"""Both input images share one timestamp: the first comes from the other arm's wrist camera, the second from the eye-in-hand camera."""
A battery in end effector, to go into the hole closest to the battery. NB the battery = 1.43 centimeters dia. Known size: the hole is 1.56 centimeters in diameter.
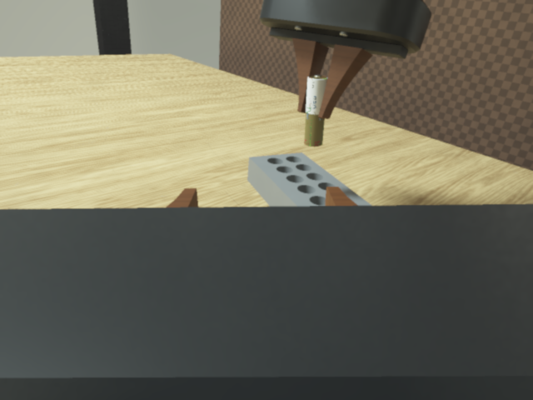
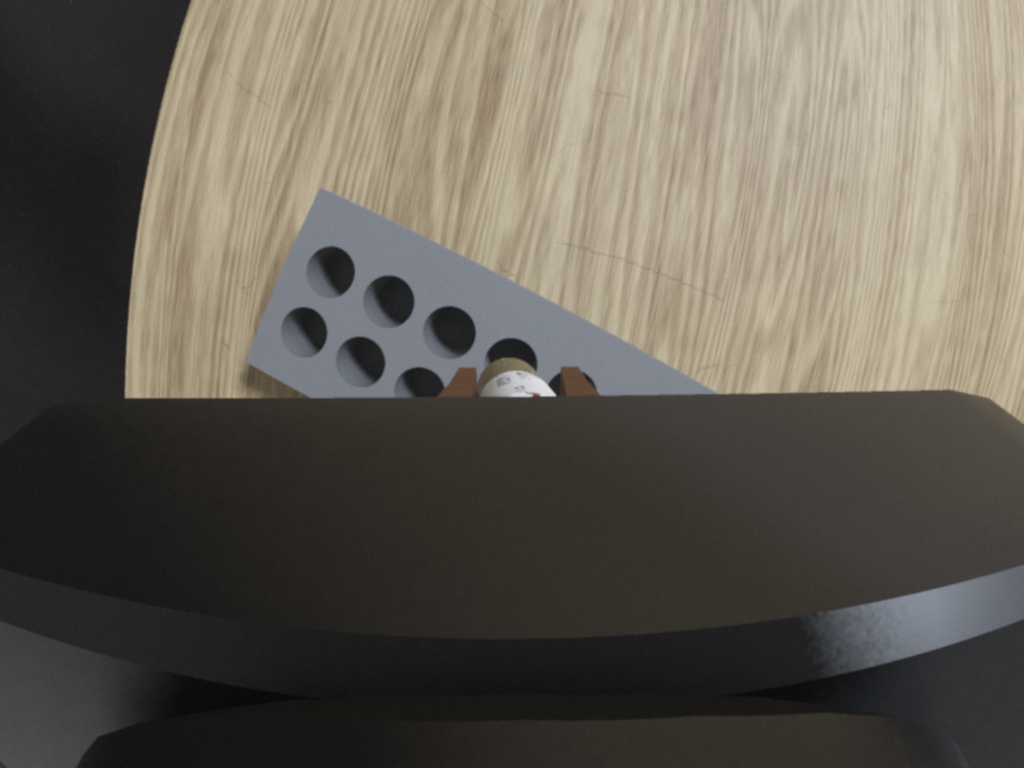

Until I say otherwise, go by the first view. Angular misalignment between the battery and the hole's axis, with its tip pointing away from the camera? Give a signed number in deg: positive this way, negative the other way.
1

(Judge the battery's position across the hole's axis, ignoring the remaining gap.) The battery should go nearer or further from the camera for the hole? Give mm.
Further, 0.6 mm.

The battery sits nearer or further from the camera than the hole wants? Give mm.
Nearer, 0.6 mm.

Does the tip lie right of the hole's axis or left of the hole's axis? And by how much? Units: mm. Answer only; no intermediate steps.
left, 0.4 mm

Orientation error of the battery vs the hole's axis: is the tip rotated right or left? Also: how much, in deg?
right, 5°

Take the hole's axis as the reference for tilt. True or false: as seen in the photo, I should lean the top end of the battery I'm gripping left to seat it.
False
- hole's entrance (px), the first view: (306, 189)
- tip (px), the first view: (313, 143)
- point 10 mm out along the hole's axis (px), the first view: (308, 178)
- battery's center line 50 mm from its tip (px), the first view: (317, 77)
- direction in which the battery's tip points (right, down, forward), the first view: [0.01, 0.88, 0.48]
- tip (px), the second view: (508, 389)
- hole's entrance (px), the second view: (510, 364)
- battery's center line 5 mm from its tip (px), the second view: (510, 393)
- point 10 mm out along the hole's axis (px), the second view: (510, 370)
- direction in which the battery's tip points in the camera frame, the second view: [-0.06, -0.14, 0.99]
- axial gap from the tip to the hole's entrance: 39.8 mm
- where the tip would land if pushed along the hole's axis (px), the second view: (511, 361)
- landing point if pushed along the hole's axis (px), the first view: (305, 189)
